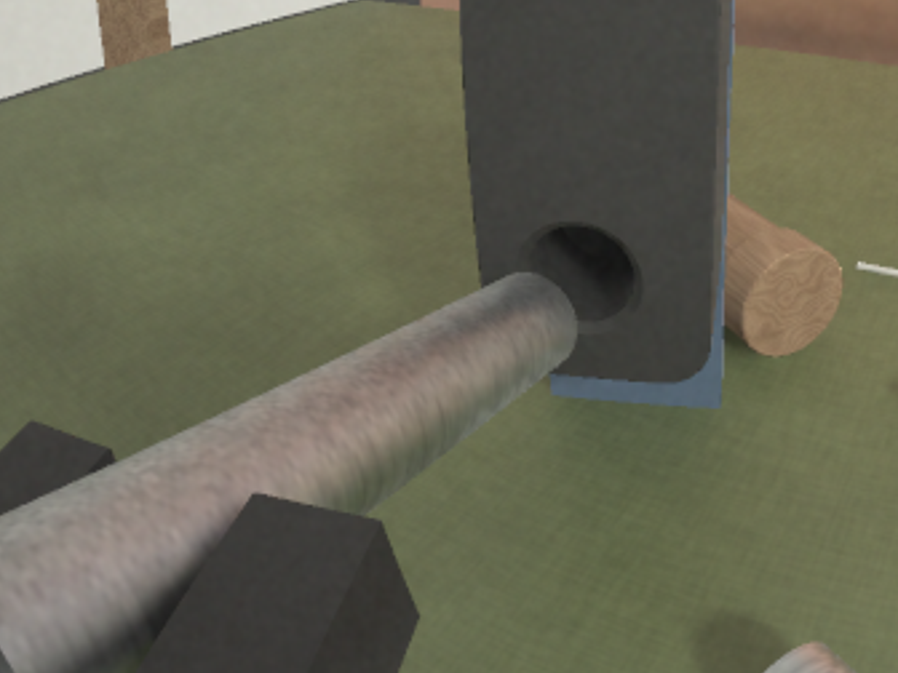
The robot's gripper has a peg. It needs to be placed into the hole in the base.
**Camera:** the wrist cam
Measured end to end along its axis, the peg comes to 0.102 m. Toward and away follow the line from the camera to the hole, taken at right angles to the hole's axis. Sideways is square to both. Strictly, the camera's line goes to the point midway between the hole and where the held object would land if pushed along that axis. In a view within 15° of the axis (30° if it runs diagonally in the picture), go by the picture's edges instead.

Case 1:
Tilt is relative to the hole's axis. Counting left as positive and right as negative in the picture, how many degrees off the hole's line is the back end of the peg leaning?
16°
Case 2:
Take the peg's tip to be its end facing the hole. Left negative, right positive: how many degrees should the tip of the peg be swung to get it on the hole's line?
-16°
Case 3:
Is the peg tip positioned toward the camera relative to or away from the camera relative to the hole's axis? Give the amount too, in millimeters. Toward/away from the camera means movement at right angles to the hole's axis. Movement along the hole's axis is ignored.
Away, 5.3 mm
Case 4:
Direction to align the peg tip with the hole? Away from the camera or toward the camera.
Toward
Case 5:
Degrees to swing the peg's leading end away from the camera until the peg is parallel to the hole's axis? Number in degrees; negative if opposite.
-9
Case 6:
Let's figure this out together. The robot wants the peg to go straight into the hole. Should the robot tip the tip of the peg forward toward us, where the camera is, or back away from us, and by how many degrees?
Forward toward us, 9 degrees.
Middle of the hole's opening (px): [578, 280]
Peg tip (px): [531, 321]
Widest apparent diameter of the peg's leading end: 102 px
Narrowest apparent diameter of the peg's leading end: 83 px
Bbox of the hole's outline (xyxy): [524, 230, 633, 326]
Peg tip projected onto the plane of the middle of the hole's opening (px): [545, 291]
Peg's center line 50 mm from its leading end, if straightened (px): [433, 537]
